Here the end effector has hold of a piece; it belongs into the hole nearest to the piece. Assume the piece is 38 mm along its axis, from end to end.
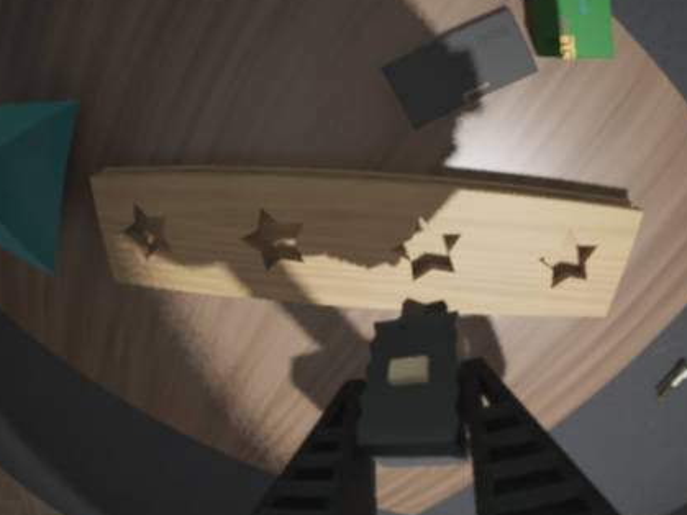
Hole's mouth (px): [428, 251]
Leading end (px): [424, 313]
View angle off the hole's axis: 29°
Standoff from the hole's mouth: 24 mm
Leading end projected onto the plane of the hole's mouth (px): [419, 265]

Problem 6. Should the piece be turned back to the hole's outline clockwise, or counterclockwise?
clockwise

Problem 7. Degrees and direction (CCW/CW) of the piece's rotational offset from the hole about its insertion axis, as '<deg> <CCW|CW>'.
22 CCW

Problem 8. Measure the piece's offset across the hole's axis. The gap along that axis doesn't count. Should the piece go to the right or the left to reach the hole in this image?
The right

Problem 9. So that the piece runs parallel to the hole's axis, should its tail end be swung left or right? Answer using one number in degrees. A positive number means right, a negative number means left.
7

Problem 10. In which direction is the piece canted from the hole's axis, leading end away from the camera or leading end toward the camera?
Toward

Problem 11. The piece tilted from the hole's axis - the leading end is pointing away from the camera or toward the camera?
Toward

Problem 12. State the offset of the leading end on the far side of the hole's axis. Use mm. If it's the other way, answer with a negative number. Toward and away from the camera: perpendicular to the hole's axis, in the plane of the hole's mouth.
4
